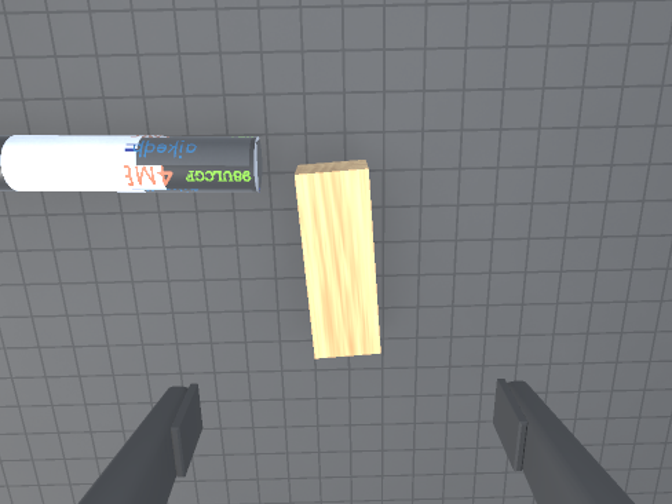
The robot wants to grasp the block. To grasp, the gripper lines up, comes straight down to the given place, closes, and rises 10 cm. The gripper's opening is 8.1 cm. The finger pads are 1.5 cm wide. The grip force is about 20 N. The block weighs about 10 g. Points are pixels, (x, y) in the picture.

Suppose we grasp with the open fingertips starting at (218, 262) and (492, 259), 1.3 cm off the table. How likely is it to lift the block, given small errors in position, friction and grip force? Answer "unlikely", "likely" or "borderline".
borderline
